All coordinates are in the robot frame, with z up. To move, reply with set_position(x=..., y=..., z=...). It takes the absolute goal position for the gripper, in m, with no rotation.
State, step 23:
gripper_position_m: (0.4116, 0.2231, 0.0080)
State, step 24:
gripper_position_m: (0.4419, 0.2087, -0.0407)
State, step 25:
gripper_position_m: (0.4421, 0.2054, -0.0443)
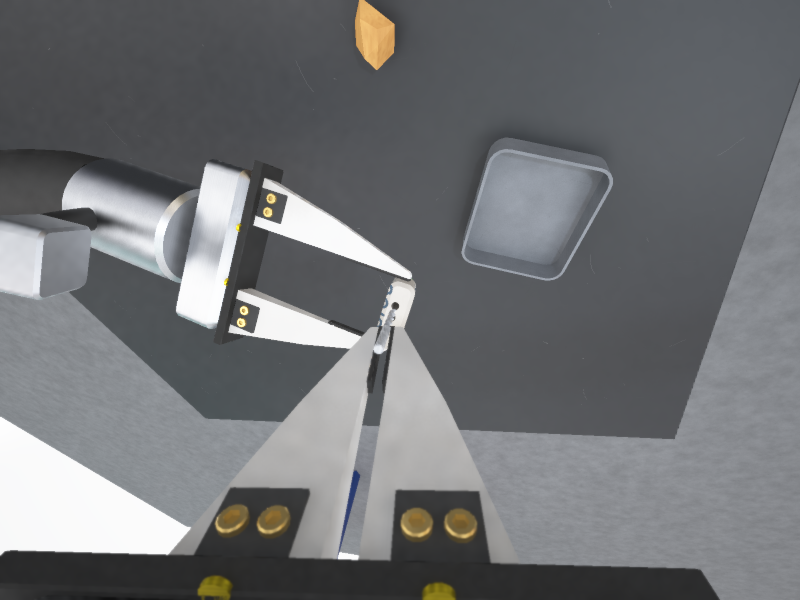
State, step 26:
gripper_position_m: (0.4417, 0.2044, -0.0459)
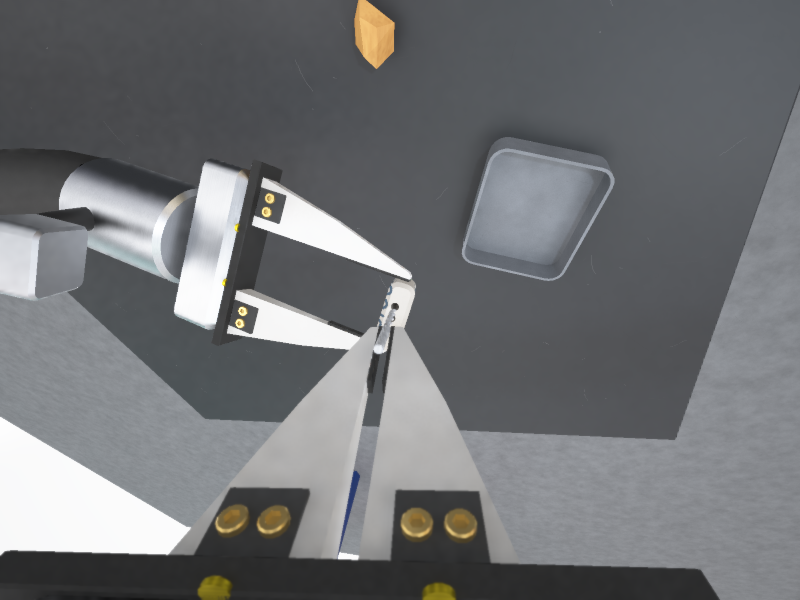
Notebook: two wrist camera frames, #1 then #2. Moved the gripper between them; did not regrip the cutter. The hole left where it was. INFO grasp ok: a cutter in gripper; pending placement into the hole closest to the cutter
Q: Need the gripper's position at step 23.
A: (0.4116, 0.2231, 0.0080)

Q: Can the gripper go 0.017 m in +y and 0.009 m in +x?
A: set_position(x=0.4507, y=0.2214, z=-0.0459)
